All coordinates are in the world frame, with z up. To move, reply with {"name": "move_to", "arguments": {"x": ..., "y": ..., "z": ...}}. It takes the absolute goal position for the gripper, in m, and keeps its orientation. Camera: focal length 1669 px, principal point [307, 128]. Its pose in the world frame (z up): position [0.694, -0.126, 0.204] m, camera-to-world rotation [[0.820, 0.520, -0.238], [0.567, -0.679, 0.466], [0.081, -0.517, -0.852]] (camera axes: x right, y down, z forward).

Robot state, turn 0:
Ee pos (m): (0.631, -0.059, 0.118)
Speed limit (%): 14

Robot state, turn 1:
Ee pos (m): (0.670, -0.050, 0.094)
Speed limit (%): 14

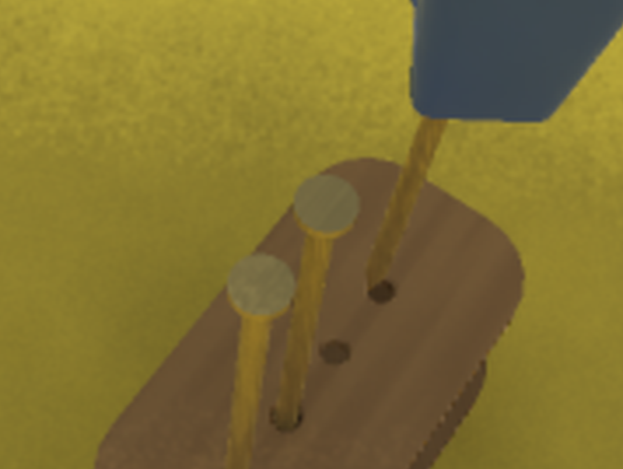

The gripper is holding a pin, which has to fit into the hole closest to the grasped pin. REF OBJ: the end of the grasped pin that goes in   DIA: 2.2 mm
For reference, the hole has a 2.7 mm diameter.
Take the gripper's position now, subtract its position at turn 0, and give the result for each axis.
(0.039, 0.009, -0.024)
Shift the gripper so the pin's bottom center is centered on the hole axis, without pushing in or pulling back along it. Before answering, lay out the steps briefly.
Now at (0.670, -0.050, 0.094)
Move by (0.001, 0.002, 0.000)
x: 0.670 + 0.001 = 0.671
y: -0.050 + 0.002 = -0.048
z: 0.094 + 0.000 = 0.094
=> {"name": "move_to", "arguments": {"x": 0.671, "y": -0.048, "z": 0.094}}
